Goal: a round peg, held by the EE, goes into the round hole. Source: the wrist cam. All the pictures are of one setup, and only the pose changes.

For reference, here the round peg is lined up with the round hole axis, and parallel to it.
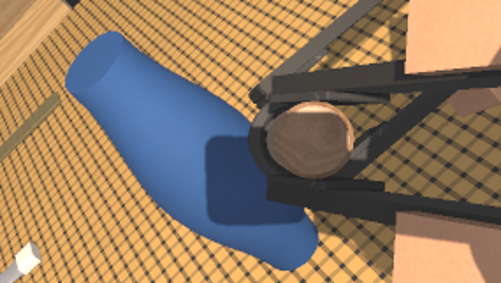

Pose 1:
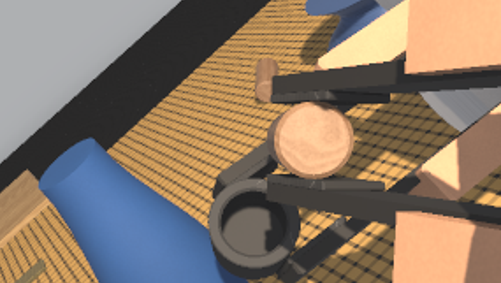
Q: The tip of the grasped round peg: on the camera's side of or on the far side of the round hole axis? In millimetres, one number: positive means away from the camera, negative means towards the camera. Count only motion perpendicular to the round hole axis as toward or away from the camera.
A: +23.2
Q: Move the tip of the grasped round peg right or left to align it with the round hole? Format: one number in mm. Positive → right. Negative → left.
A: -7.3
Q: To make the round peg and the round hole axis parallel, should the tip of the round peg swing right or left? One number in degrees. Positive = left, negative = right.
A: -3.7

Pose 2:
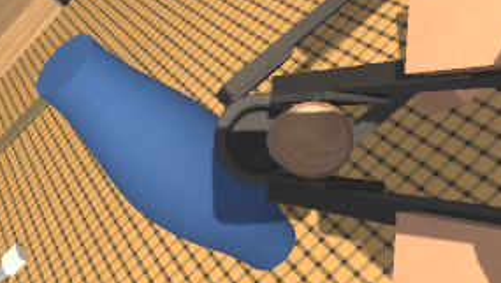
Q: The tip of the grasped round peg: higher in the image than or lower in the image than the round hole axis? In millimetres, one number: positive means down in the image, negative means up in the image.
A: -0.1
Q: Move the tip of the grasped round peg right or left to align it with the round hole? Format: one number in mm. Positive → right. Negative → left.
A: -10.0
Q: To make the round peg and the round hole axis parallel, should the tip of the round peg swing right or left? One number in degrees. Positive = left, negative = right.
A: 0.0

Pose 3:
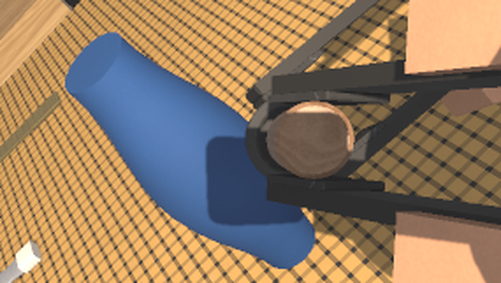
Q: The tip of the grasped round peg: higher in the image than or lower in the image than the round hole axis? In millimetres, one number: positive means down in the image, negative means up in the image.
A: +0.1
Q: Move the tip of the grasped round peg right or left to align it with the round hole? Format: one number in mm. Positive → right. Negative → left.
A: -0.9
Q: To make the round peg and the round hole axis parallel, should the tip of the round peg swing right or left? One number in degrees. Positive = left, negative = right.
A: 0.0

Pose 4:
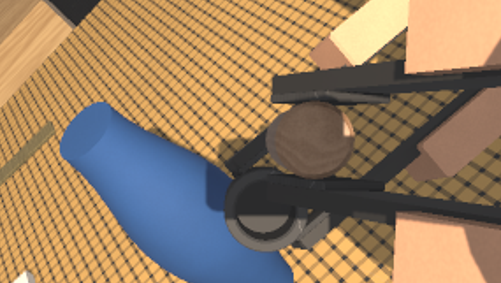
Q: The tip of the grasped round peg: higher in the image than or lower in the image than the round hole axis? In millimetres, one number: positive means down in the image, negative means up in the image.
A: -22.6
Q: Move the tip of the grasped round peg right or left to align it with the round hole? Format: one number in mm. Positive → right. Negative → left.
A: -7.0
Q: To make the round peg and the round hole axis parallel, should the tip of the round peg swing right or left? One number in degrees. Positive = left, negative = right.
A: 0.0

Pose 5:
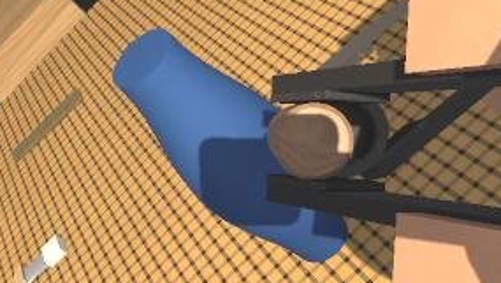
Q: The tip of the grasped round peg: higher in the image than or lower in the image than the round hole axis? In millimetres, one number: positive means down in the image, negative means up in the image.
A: +0.7
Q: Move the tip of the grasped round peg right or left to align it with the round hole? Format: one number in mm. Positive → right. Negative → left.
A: +14.0
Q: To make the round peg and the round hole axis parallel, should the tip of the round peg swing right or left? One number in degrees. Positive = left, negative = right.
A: +0.2

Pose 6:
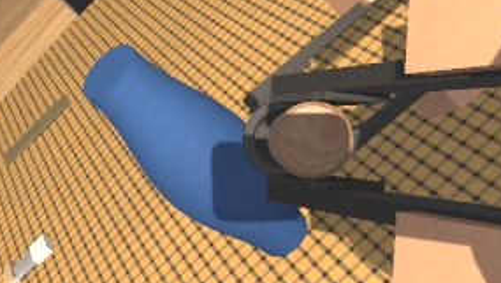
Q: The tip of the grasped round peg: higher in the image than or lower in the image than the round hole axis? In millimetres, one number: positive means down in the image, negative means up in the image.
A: +0.1
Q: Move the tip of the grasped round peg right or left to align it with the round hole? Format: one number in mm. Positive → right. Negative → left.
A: -1.8
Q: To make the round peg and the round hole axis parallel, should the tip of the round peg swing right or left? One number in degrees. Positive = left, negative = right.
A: +0.7
